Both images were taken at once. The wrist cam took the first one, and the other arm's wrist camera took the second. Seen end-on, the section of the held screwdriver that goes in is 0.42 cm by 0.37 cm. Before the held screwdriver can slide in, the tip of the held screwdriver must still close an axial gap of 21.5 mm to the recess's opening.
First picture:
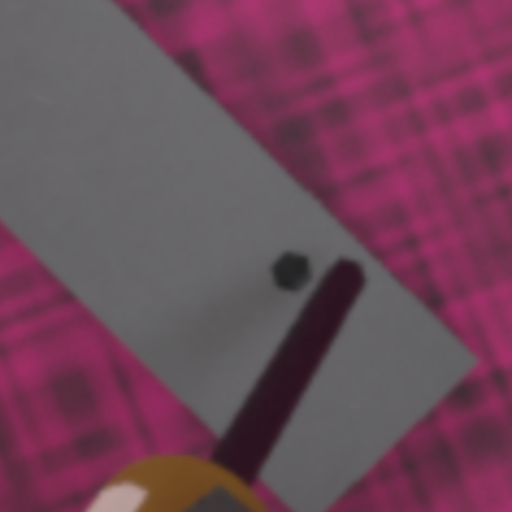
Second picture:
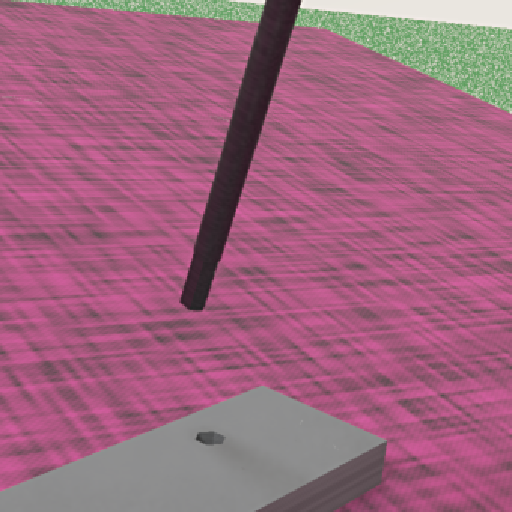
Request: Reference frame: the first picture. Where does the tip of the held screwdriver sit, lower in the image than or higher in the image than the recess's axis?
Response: Higher
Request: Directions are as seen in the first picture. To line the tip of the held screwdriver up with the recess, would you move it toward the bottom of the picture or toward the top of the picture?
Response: Down
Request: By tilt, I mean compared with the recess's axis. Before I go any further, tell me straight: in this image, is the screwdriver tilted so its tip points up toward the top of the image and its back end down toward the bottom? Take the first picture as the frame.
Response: Yes
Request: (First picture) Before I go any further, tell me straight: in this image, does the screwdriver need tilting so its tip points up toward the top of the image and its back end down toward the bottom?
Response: No
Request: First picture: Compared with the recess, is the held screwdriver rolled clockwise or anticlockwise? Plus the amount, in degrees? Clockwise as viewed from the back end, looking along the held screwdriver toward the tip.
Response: Can't tell exactly from this view: probably between 15° clockwise and 13° anticlockwise. I'd look again from closer, or from another side.
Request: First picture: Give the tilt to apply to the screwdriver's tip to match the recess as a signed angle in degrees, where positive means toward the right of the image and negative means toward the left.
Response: -18°
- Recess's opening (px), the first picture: (291, 272)
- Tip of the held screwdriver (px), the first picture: (347, 274)
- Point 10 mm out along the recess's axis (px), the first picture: (300, 288)
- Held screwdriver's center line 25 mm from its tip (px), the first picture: (295, 362)
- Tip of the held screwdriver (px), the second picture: (192, 303)
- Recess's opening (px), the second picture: (210, 438)
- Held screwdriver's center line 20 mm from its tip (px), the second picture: (223, 199)
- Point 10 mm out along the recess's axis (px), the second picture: (213, 382)
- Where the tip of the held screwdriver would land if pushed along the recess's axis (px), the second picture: (186, 426)
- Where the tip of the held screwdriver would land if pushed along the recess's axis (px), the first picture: (323, 241)
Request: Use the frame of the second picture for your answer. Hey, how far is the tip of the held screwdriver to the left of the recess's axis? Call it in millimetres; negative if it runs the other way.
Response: 4
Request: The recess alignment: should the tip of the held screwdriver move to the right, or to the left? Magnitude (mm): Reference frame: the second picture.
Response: 4 mm right
